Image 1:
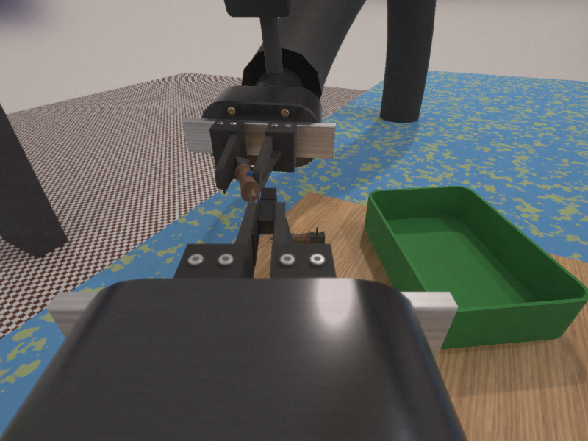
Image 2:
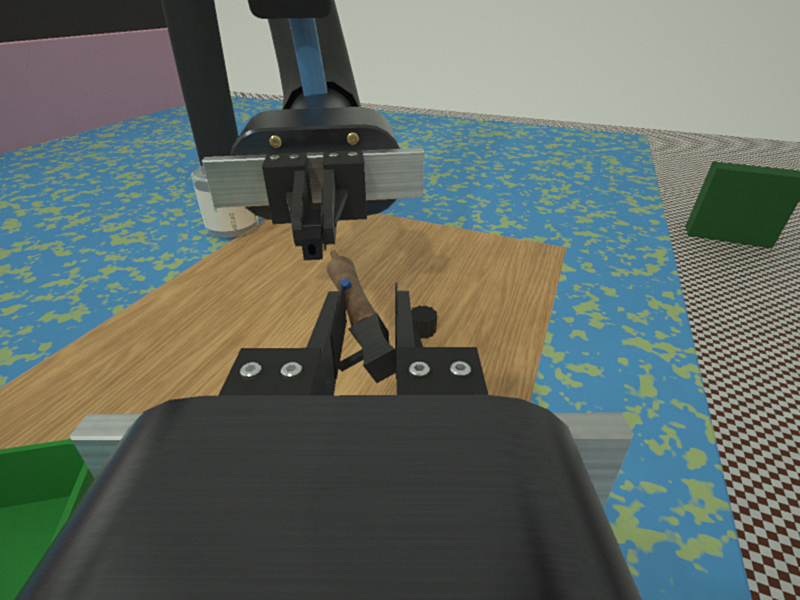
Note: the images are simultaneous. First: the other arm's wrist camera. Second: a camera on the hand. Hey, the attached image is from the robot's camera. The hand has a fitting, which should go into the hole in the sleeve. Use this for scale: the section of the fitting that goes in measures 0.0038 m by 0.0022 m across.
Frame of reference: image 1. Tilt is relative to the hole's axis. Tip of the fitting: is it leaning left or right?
Right.
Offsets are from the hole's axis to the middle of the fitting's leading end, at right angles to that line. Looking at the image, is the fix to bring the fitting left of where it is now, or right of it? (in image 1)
The fix is to bring it right.
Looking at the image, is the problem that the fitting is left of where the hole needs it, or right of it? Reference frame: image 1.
It's left of it.
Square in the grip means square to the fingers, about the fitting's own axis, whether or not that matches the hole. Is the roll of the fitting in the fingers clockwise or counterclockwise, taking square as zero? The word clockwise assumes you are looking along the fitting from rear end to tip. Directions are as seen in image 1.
counterclockwise
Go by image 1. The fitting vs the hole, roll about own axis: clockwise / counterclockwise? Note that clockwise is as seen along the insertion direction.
counterclockwise
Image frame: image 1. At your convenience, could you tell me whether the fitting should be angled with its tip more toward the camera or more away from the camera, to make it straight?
Away
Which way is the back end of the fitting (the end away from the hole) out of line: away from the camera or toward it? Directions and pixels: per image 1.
Away from the camera
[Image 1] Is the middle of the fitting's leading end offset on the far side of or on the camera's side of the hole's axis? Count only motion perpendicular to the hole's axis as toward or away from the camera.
far side
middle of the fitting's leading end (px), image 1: (253, 198)
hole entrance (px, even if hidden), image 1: (269, 195)
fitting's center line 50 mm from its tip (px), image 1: (240, 166)
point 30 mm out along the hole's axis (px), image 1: (272, 167)
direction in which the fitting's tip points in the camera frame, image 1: [0.25, 0.44, -0.86]
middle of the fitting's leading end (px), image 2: (334, 254)
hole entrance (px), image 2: (311, 249)
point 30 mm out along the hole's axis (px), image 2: (307, 301)
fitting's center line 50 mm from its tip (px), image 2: (383, 363)
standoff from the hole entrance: 0.6 mm
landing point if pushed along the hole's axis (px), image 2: (334, 253)
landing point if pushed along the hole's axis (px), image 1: (253, 199)
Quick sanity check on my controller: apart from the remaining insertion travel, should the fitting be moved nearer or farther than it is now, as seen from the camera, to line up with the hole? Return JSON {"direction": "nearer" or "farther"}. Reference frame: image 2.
{"direction": "nearer"}
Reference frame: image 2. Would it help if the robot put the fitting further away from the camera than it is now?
No
